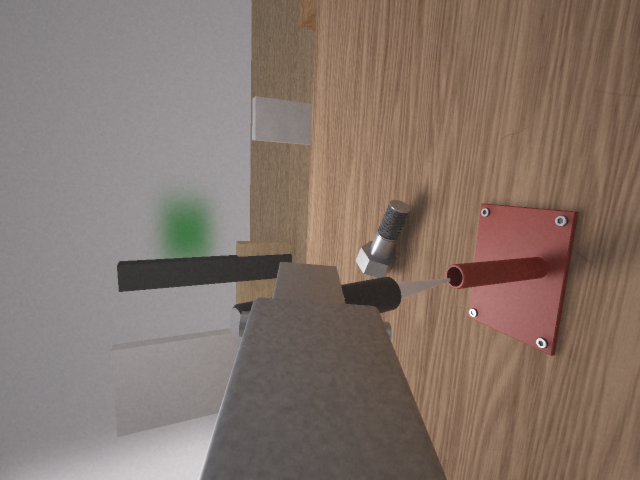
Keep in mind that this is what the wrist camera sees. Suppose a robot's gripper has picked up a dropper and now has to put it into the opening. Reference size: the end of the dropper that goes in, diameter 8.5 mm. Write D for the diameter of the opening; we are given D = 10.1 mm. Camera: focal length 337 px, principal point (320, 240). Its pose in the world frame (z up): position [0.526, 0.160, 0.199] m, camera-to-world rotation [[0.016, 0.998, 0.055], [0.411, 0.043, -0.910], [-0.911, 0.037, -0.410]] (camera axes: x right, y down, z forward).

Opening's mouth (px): (454, 276)
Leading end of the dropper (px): (448, 279)
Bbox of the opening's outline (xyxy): [446, 266, 462, 286]
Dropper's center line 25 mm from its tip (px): (416, 287)
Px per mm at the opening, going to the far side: 1.5
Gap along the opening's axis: 2.6 mm
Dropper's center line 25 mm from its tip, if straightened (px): (408, 284)
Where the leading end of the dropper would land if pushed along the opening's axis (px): (452, 279)
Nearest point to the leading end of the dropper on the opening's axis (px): (450, 277)
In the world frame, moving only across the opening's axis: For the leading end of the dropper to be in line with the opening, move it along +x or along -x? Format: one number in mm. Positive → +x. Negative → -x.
-1.5
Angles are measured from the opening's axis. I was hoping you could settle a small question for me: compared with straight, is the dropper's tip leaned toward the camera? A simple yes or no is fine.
No
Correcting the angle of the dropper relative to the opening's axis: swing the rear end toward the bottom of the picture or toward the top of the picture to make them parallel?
Up
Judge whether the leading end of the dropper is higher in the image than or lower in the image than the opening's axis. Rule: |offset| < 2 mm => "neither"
neither
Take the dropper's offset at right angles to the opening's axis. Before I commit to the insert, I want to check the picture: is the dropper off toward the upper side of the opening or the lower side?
It's off toward the lower side in the picture.
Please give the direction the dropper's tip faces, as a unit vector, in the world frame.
[-0.02, -0.19, -0.98]
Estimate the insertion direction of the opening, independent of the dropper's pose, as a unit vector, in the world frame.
[0.00, 0.00, -1.00]
